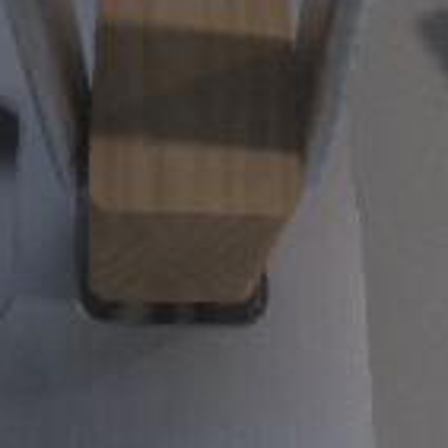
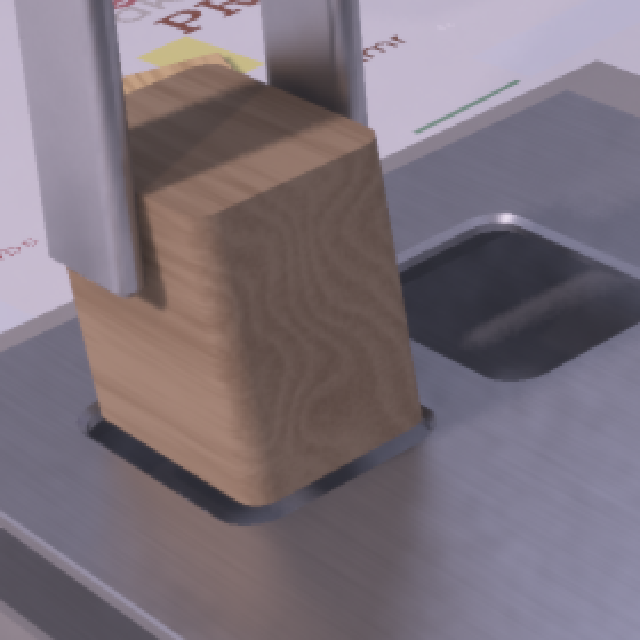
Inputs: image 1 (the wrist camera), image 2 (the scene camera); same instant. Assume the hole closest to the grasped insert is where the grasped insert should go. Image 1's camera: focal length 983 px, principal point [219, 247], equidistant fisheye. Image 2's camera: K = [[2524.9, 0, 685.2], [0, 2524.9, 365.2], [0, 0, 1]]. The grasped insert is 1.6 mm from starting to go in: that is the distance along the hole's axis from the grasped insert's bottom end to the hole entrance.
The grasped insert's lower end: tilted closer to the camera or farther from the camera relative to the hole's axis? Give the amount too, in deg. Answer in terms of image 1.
0.0°

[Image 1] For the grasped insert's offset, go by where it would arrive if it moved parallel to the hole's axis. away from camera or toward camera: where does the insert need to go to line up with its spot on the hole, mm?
toward camera, 1.4 mm

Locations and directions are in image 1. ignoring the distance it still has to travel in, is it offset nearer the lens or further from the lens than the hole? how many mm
further from the lens, 1.4 mm

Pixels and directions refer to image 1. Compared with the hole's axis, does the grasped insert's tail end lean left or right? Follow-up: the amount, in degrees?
0.0°
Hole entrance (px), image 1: [171, 208]
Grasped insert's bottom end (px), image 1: [171, 197]
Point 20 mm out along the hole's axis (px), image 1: [181, 160]
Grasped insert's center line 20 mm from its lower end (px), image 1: [181, 148]
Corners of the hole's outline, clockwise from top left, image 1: [85, 101], [255, 107], [263, 323], [78, 320]
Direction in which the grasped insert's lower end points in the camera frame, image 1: [-0.13, 0.33, 0.93]
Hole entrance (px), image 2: [254, 420]
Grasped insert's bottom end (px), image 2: [259, 413]
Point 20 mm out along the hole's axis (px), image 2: [227, 288]
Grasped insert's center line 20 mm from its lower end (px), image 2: [232, 280]
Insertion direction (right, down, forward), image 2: [0.09, 0.85, 0.51]
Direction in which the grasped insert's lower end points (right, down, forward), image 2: [0.09, 0.85, 0.51]
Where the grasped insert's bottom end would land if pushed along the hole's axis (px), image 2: [261, 424]
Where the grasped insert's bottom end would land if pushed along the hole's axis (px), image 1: [170, 200]
